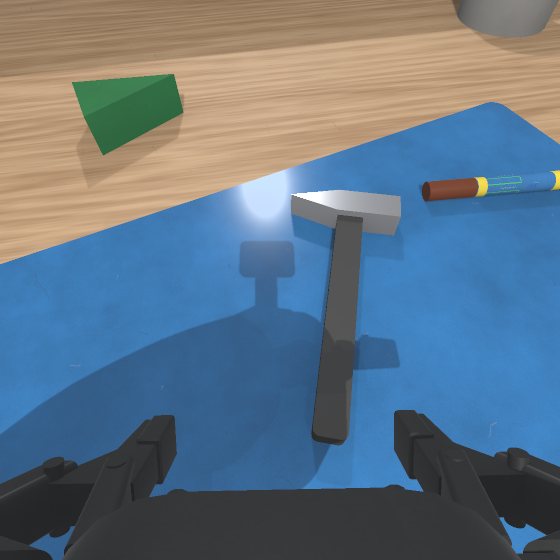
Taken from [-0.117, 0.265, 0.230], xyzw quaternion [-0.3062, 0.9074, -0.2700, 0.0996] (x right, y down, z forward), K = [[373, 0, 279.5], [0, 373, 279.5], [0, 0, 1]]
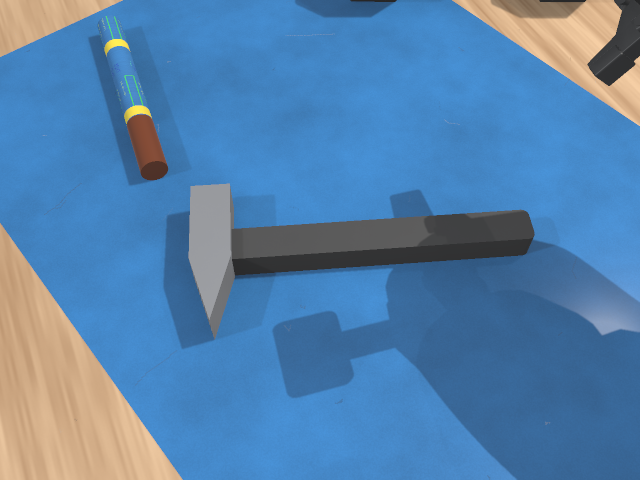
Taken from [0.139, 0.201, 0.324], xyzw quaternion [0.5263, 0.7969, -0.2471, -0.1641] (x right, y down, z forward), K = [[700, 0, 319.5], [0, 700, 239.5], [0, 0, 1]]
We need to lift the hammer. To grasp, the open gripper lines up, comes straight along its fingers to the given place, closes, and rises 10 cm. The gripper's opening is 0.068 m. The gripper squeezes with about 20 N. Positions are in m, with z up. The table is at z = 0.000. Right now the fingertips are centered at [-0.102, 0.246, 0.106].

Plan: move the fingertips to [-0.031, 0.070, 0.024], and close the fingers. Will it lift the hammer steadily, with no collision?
No

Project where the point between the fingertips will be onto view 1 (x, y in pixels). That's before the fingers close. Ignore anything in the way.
[351, 201]

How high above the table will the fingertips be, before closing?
0.024 m
